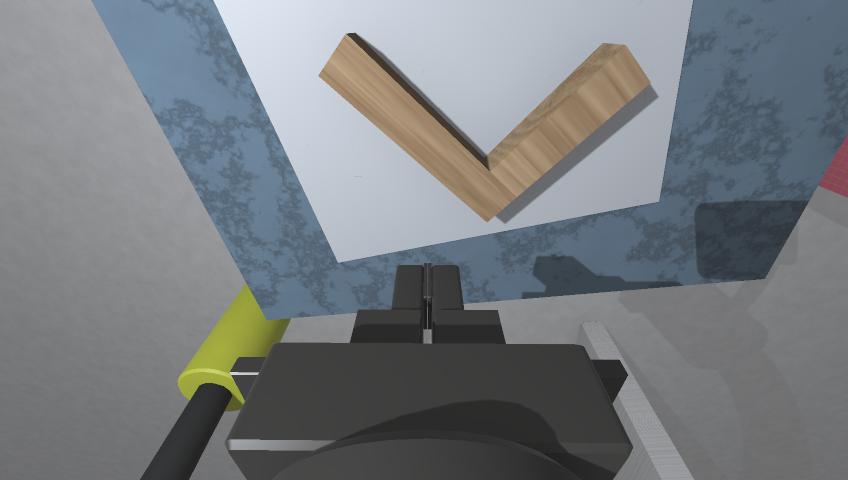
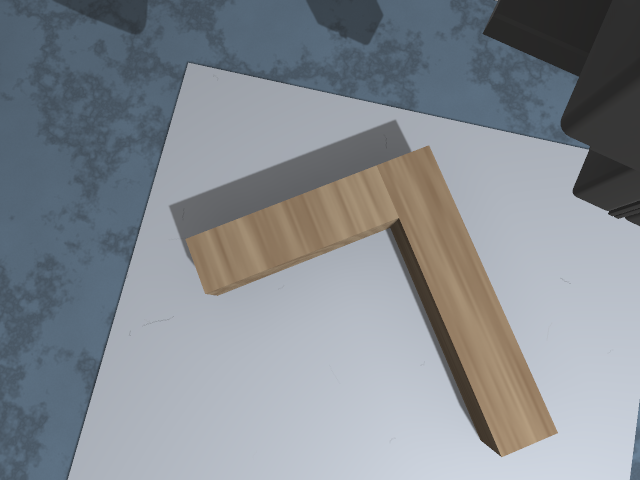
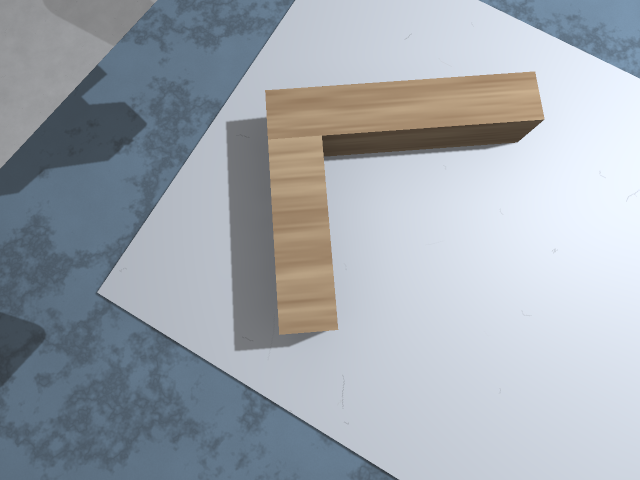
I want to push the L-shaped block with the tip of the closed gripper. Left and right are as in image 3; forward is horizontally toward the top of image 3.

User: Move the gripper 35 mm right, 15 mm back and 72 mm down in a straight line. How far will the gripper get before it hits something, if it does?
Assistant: All the way
